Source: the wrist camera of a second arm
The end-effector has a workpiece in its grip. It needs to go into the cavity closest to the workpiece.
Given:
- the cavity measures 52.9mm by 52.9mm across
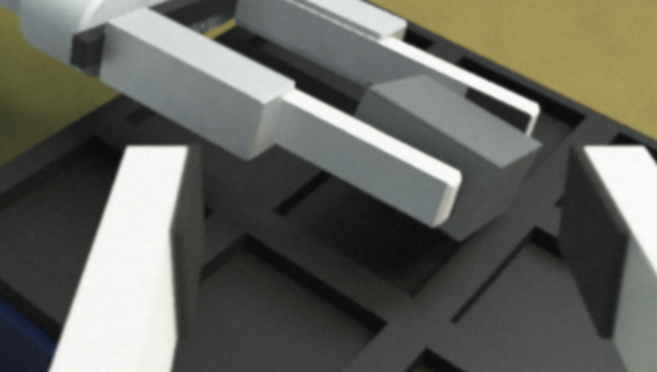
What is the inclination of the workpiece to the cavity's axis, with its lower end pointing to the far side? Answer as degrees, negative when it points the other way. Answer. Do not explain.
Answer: -21
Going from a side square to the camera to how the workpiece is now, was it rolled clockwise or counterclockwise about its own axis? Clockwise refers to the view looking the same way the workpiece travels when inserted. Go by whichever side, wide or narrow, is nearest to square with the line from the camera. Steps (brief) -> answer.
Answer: Across its lower end, its midline runs from (363, 150) to (482, 225)
Square to the camera, that would run from (358, 153) to (485, 221)
So it's rolled about 13° clockwise
Final answer: Clockwise
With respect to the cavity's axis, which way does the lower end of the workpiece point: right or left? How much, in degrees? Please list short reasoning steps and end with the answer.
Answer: Lower end at (421, 187)
20 mm back along its center line: (450, 132)
If it were straight, that would be at (432, 137)
The difference has a component of 16.8 px right
At about 3.37 px/mm, that's 16.8 / 3.37 = 5.0 mm
Its tail end leans asin(5.0 / 20) = 14° that way, so its lower end points left
Final answer: 14 degrees left
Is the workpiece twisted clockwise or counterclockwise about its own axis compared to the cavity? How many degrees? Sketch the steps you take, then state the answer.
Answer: Across its lower end, its midline runs from (363, 150) to (482, 225)
Matched to the cavity, that would run from (364, 149) to (480, 226)
So it's rolled about 3° counterclockwise
Final answer: 3 degrees counterclockwise
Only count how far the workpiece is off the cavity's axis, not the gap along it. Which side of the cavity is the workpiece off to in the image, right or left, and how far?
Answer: Right, 8.5 mm
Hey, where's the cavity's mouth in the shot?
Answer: (388, 208)
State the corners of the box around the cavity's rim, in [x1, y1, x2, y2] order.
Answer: [271, 133, 501, 298]
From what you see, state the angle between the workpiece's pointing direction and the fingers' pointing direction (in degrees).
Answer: 95
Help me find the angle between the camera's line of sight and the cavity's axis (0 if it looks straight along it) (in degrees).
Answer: 47
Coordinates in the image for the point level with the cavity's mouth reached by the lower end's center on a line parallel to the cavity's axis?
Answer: (414, 214)
